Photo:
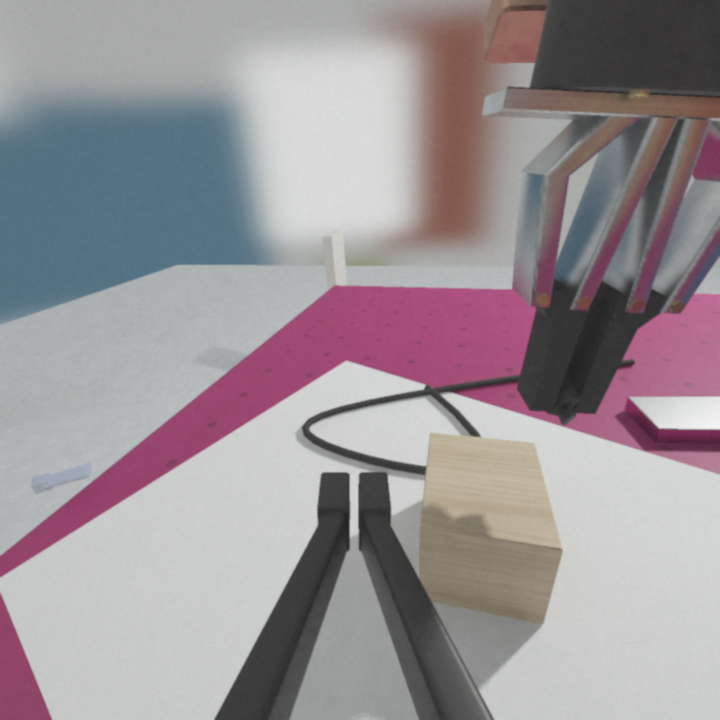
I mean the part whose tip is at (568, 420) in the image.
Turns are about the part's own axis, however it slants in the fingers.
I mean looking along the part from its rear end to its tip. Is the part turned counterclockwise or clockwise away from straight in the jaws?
Counterclockwise
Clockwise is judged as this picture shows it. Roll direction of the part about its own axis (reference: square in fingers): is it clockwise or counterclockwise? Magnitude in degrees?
14 degrees clockwise
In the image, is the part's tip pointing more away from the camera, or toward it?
Toward
